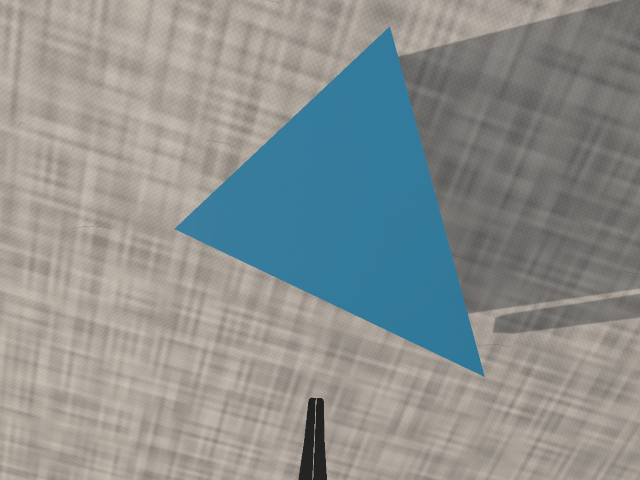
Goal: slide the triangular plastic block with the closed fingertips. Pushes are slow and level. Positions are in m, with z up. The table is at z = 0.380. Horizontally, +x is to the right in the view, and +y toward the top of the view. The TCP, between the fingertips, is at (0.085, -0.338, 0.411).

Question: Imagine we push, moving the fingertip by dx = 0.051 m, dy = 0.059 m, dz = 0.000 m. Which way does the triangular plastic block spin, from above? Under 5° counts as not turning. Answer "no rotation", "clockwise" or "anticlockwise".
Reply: anticlockwise

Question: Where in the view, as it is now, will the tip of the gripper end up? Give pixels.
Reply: (510, 214)
